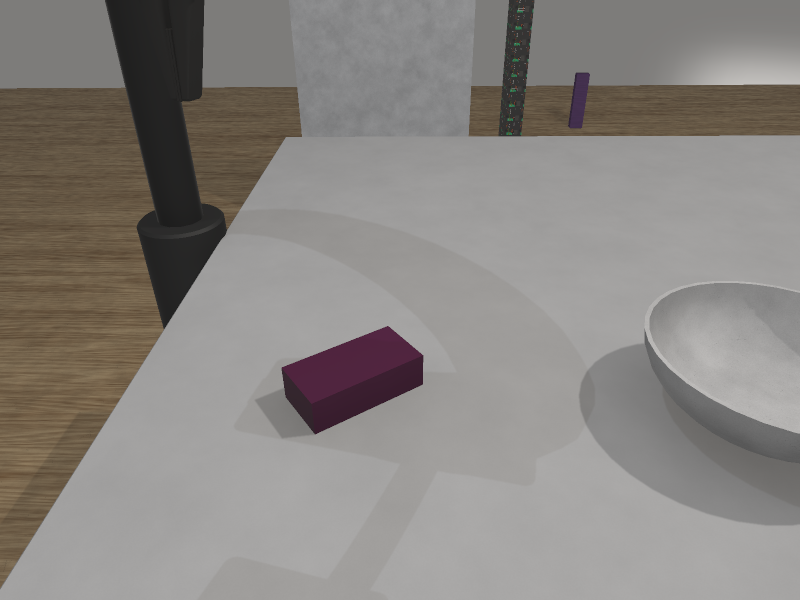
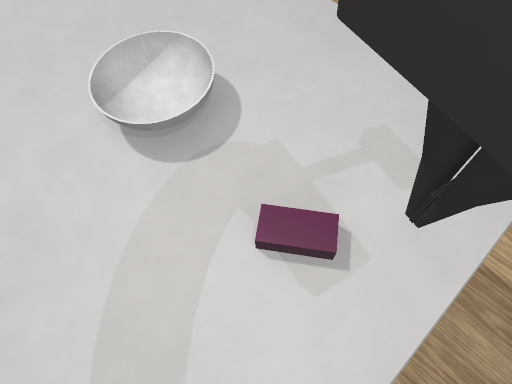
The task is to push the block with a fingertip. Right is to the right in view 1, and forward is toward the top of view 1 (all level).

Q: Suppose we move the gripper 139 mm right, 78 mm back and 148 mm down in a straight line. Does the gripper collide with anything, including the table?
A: No
